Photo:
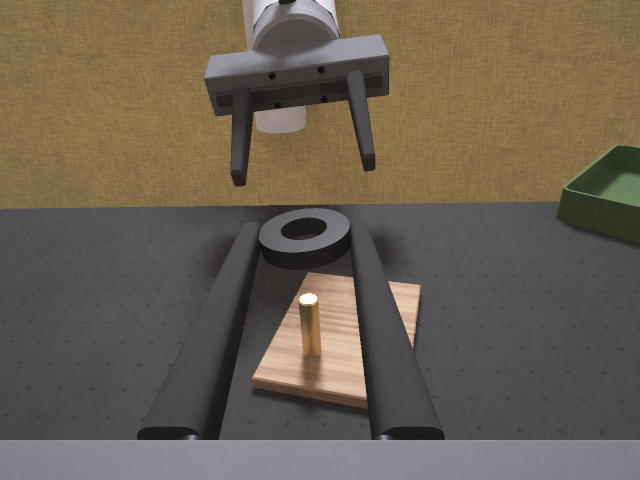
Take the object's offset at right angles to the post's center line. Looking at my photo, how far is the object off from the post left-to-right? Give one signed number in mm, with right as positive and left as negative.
+1 mm

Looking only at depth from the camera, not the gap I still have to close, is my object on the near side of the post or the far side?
It's on the near side.

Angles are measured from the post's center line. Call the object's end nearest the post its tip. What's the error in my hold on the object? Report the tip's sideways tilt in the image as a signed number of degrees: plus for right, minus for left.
4°

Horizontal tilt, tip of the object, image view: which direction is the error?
Right
